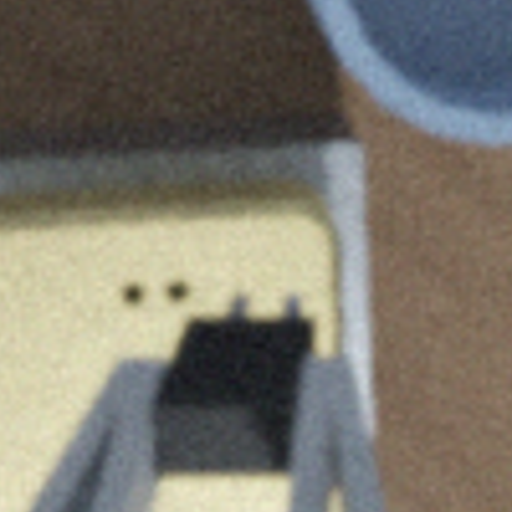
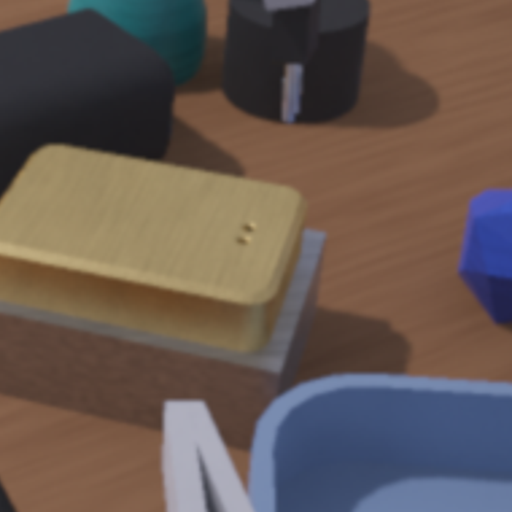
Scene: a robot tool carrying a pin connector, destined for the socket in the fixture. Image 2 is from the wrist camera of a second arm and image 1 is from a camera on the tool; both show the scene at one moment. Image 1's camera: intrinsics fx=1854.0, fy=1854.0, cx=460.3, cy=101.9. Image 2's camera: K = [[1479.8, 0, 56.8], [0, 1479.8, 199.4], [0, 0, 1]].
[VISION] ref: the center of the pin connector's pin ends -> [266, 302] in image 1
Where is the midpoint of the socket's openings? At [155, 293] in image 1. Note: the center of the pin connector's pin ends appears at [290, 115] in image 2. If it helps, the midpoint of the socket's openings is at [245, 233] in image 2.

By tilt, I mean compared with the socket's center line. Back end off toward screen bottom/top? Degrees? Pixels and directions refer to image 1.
Toward screen bottom, 4°

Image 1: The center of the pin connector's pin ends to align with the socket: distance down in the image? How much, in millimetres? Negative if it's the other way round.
6

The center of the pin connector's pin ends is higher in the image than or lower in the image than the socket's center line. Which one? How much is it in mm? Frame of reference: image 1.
6 mm higher

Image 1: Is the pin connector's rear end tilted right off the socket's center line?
No

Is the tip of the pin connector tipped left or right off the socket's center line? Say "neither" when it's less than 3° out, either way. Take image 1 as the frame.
Right
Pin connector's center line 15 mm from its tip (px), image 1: [240, 389]
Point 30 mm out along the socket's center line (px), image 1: [153, 418]
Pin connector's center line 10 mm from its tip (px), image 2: [295, 41]
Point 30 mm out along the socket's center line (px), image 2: [264, 45]
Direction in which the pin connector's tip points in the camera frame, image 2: [0.00, 0.92, 0.39]
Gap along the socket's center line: 24 mm
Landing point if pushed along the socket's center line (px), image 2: [273, 270]
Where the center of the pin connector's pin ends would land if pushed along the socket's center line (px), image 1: [250, 219]
